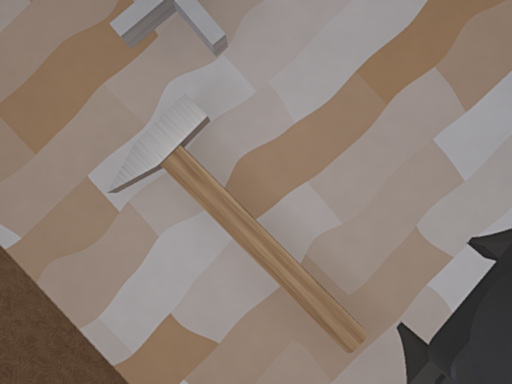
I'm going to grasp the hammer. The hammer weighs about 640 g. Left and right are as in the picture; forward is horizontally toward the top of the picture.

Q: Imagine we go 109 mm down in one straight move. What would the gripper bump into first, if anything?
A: Nothing
